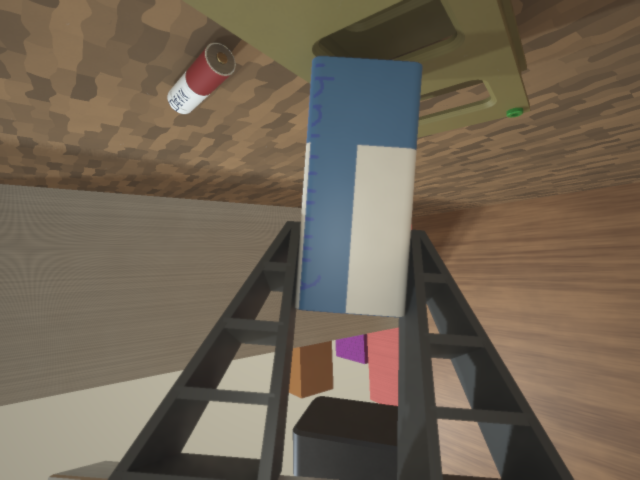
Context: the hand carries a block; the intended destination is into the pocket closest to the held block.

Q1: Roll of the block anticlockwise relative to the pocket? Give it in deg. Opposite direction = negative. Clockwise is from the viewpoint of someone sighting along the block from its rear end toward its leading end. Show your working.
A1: Across its leading end, its midline runs from (313, 73) to (415, 79)
Matched to the pocket, that would run from (322, 85) to (413, 65)
So it's rolled about 34° clockwise
Final answer: -34
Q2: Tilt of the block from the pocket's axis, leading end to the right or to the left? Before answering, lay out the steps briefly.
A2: Leading end at (364, 76)
50 mm back along its center line: (353, 230)
If it were straight, that would be at (371, 229)
The difference has a component of 18.4 px to the left
At about 3.14 px/mm, that's 18.4 / 3.14 = 5.9 mm
Its rear end leans asin(5.9 / 50) = 7° that way, so its leading end points to the right
Final answer: Right
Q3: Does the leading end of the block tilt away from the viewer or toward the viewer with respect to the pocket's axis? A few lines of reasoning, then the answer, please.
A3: If it were straight, the block would be seen about 62° from end-on
It's seen about 66° from end-on
Its rear end leans 66 - 62 = 4° away from the viewer, so its leading end points toward the viewer
Final answer: Toward
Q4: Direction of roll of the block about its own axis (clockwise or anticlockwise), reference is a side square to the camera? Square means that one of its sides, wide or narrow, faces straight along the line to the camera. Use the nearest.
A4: Clockwise
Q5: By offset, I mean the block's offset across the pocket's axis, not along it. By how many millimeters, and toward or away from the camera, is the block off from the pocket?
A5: 9.3 mm away from the camera.
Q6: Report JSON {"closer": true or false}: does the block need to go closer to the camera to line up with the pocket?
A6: {"closer": true}
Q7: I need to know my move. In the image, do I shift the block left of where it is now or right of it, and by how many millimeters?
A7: Right of it, 7.5 mm
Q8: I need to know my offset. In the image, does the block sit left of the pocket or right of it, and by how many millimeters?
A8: Left of it, 7.5 mm
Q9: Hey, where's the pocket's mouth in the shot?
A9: (387, 46)
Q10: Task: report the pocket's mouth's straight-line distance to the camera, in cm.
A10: 12.4 cm
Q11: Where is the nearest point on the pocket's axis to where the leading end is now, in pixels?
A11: (387, 57)
